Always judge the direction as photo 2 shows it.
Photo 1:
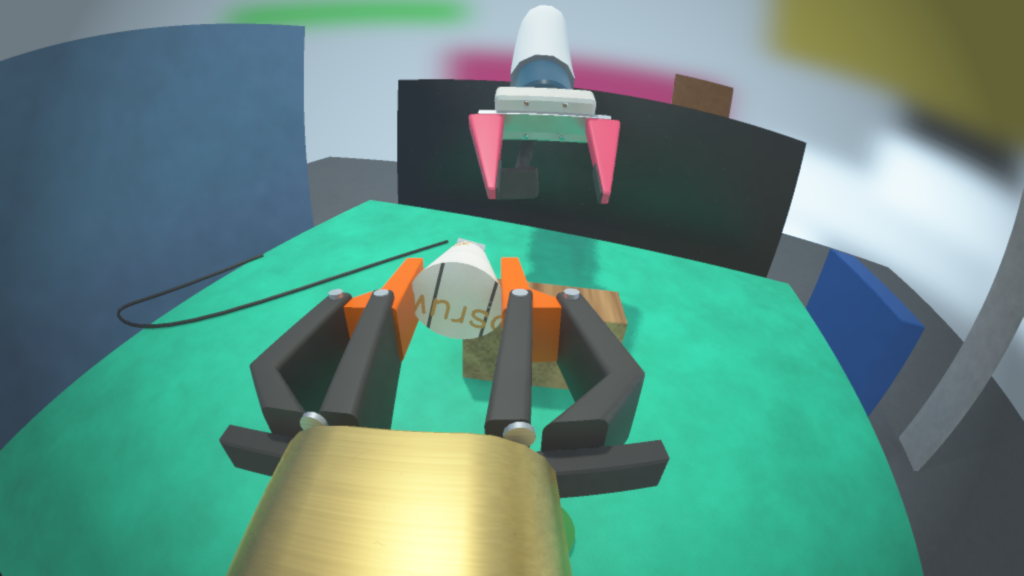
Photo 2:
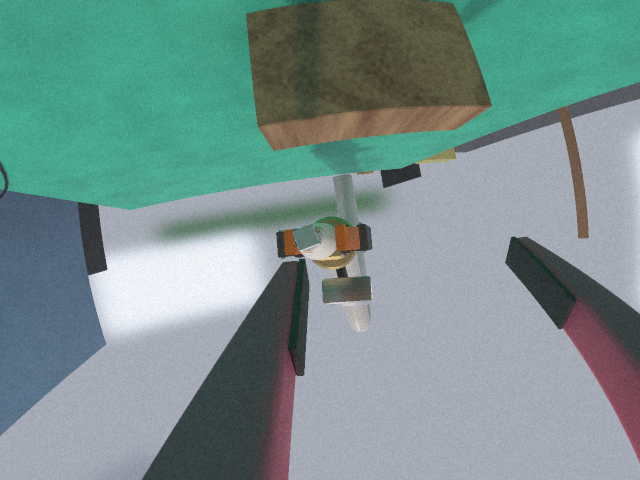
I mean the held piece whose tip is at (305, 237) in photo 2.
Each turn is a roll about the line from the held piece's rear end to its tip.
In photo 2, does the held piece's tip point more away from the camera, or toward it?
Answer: toward

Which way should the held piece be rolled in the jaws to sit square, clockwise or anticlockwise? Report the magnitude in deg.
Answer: clockwise, 16°

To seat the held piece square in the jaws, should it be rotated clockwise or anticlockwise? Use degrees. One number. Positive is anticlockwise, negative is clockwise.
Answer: -16
